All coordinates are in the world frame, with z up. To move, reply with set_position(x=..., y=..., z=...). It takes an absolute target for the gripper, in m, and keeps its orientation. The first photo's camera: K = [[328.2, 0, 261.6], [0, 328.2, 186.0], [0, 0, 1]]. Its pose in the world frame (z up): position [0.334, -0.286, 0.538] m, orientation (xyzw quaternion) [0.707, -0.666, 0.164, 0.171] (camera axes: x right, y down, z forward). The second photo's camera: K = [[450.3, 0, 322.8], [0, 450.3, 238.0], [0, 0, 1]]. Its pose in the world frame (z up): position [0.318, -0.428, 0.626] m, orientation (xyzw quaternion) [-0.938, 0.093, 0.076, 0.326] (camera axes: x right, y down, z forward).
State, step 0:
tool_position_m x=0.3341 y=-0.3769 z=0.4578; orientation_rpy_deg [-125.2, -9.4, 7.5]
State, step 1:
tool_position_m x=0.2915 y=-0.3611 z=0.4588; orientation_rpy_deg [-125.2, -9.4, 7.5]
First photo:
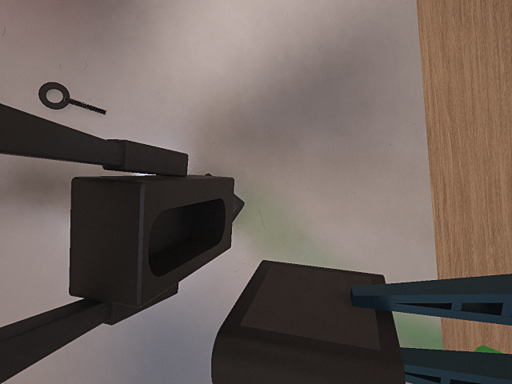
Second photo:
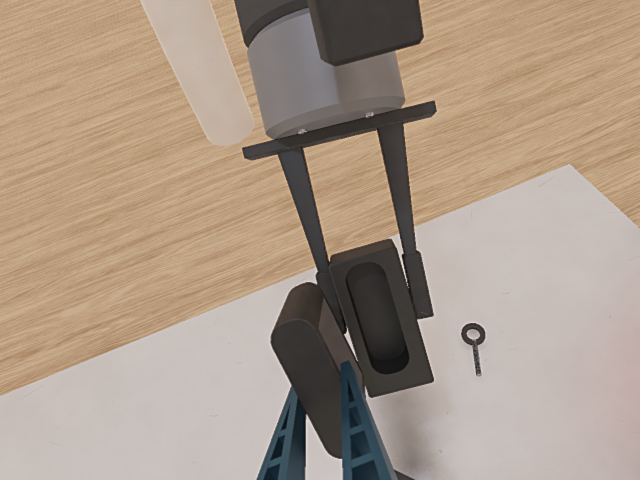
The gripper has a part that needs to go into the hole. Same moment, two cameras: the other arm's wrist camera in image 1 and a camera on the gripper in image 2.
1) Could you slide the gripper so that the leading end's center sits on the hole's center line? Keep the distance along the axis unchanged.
set_position(x=0.3163, y=-0.3640, z=0.4559)
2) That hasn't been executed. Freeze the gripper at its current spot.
set_position(x=0.2915, y=-0.3611, z=0.4588)
